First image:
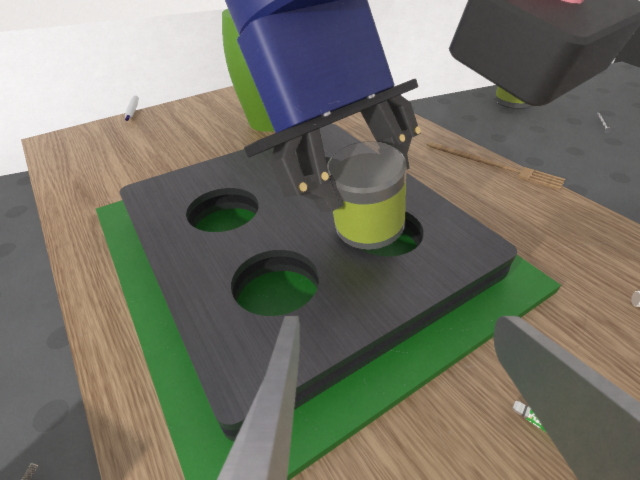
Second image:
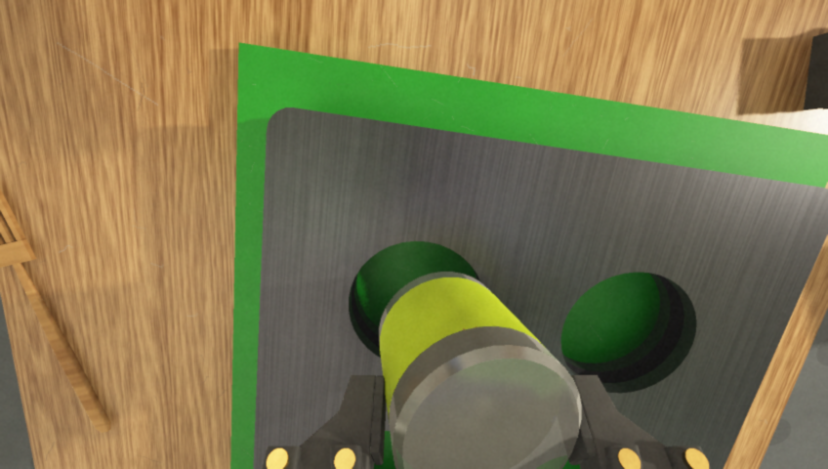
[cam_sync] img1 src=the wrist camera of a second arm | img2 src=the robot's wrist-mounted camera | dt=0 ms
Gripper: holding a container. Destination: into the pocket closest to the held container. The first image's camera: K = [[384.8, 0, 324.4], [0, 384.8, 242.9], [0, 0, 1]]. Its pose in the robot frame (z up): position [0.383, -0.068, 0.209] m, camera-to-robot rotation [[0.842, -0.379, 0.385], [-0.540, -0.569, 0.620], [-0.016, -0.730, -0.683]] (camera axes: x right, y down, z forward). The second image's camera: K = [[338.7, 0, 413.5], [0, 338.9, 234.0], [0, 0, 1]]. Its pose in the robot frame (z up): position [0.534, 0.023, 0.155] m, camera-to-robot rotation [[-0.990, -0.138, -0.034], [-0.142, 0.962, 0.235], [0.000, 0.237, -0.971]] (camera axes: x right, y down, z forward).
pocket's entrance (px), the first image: [384, 229]
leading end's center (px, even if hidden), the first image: [369, 224]
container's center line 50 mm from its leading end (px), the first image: [365, 166]
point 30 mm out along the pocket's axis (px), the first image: [388, 193]
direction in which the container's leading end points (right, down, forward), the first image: [0.14, 0.64, 0.75]
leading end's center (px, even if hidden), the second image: [440, 328]
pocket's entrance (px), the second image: [416, 307]
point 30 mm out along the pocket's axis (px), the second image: [417, 351]
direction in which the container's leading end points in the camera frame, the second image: [-0.16, -0.23, 0.96]
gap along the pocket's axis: 5.3 mm
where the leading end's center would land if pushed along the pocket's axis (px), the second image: [439, 321]
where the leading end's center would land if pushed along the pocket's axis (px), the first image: [369, 230]

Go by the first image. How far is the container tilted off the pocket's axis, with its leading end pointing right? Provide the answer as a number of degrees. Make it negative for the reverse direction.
6

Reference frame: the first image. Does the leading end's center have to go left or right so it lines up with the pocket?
right

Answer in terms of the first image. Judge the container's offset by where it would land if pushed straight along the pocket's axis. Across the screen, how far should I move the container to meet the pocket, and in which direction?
10.3 mm to the right

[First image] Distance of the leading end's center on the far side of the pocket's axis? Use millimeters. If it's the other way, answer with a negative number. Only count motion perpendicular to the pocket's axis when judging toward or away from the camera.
-2.9

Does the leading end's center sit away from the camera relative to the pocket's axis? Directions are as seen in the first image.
no

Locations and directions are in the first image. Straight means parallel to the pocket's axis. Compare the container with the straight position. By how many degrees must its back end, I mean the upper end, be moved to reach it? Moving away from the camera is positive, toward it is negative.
+7°

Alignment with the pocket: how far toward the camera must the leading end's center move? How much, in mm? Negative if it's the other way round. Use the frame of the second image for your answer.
6.8

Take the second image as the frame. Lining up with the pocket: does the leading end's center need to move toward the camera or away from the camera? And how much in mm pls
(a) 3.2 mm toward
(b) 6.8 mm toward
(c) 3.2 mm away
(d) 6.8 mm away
b

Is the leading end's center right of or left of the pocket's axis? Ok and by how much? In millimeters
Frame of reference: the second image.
right, 8.2 mm
